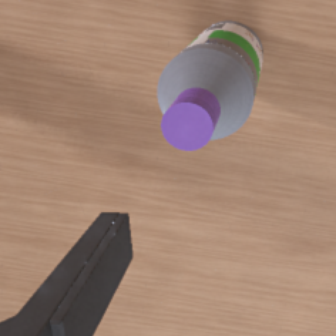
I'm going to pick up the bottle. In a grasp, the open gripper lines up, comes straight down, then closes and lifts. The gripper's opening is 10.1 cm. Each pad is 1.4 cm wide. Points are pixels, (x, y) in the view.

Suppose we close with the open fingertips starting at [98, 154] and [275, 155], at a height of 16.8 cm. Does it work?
No.
